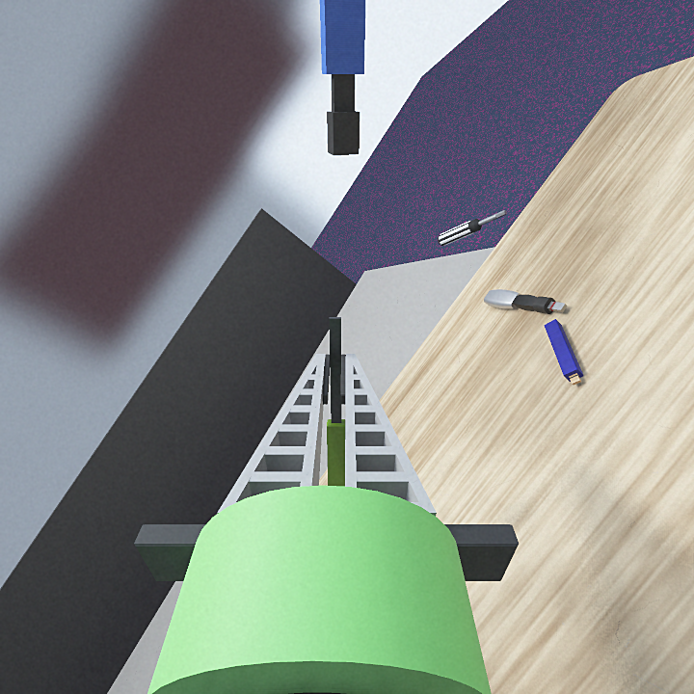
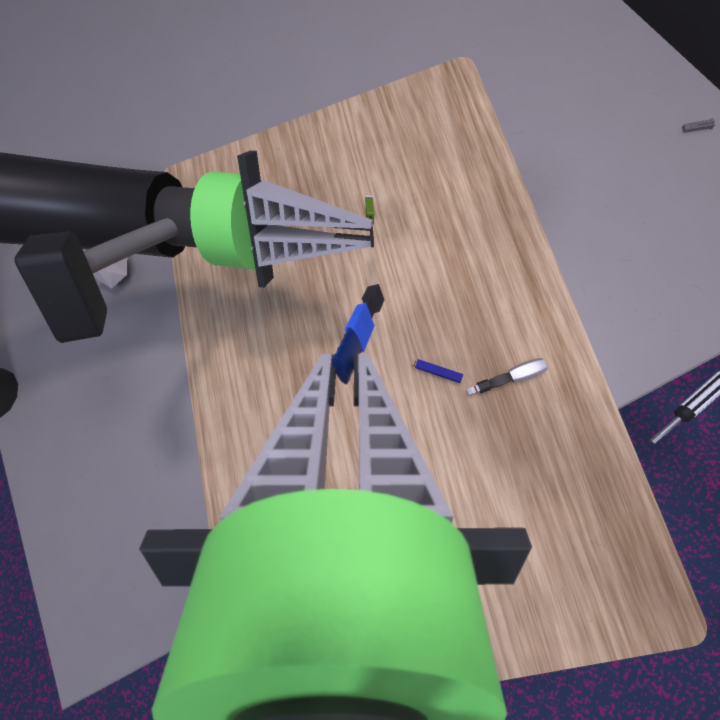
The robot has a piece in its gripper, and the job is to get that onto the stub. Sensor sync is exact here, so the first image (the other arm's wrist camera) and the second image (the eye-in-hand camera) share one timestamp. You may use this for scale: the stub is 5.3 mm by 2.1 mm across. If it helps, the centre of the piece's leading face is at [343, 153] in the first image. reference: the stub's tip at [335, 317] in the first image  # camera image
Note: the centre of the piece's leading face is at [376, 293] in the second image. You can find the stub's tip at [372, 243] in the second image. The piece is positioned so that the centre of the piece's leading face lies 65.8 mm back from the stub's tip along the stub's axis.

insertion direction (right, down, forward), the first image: [0.00, 0.93, 0.36]
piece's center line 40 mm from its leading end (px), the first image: [342, 18]
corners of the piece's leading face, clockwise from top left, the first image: [327, 152], [352, 151], [359, 154], [333, 156]
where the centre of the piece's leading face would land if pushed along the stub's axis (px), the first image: [343, 317]
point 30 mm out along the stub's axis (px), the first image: [334, 248]
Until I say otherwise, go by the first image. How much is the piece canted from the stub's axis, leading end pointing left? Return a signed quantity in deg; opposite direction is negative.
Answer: -0.2
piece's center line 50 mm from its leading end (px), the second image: [354, 341]
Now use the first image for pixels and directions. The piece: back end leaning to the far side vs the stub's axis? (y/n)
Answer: no
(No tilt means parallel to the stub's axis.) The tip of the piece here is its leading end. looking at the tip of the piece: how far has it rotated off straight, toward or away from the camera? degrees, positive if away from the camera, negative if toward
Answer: +14.2°
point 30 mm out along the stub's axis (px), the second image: [374, 261]
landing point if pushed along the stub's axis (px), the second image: [372, 249]
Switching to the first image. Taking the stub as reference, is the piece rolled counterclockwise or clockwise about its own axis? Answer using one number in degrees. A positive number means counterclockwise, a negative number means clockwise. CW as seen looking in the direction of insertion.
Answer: 21.0
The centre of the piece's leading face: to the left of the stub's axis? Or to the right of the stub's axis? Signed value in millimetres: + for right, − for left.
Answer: 3.8
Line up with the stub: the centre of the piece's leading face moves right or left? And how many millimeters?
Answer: left, 3.8 mm
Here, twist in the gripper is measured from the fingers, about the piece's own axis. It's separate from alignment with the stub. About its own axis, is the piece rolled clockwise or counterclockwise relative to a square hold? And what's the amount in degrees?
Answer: counterclockwise, 21.0°
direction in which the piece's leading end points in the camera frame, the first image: [0.00, 0.82, 0.58]
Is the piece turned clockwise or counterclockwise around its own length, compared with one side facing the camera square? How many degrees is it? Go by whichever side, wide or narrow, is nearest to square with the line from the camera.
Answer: counterclockwise, 20.5°
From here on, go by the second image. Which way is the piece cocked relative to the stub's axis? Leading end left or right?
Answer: right
